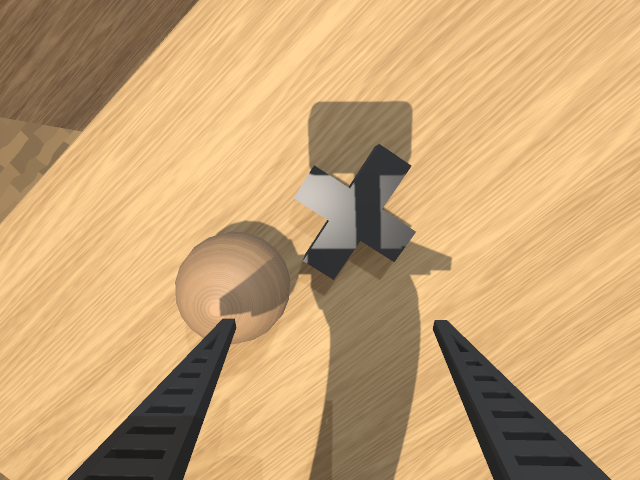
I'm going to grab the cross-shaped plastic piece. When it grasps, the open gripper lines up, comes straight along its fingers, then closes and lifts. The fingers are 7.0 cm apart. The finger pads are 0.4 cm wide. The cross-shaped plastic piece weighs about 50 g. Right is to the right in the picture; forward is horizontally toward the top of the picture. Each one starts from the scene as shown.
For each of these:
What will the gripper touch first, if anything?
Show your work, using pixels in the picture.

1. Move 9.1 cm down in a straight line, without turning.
Path of the gripper's tip: [333, 323] to [330, 256]
Height above the table: 10.7 cm to 1.6 cm
After 5.1 cm, a finger hits the ball at [256, 280].
Answer: The ball

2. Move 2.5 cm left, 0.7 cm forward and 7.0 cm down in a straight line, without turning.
Path of the gripper's tip: [333, 323] to [287, 254]
Height above the table: 10.7 cm to 3.7 cm
After 4.9 cm, a finger hits the ball at [223, 274].
Answer: The ball

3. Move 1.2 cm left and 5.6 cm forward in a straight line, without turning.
Path of the gripper's tip: [333, 323] to [296, 159]
Height above the table: 10.7 cm to 10.7 cm
Nothing is in the way.
Answer: Nothing

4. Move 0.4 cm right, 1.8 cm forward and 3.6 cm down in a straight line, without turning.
Path of the gripper's tip: [333, 323] to [341, 249]
Height above the table: 10.7 cm to 7.1 cm
Nothing is in the way.
Answer: Nothing

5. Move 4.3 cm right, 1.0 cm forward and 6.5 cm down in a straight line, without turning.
Path of the gripper's tip: [333, 323] to [408, 252]
Height above the table: 10.7 cm to 4.2 cm
Nothing is in the way.
Answer: Nothing
